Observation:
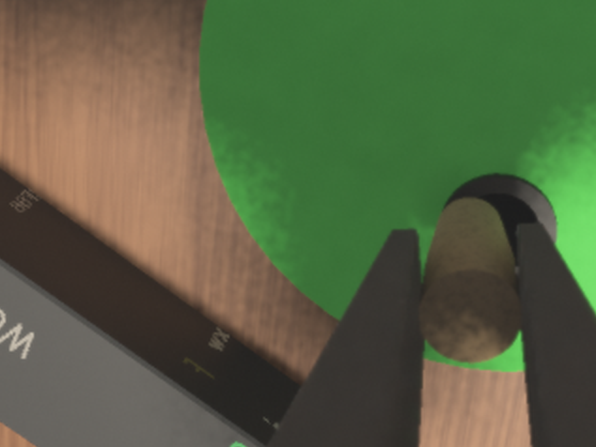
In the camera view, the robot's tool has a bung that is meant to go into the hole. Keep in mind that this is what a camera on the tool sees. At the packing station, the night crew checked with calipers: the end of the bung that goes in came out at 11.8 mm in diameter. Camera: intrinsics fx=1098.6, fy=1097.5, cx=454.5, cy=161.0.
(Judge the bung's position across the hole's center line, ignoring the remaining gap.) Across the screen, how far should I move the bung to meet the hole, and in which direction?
4.1 mm to the right
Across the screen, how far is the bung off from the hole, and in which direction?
4.1 mm to the left
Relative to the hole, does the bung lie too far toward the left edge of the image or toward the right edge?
It lies too far toward the left edge.
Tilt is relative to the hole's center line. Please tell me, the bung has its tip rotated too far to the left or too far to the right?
Too far to the left.
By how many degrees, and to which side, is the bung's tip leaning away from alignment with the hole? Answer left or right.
2.5 degrees, left
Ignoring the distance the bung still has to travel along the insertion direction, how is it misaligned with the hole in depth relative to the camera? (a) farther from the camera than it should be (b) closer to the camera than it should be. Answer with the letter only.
b
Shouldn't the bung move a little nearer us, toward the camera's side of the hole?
No
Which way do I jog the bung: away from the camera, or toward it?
away
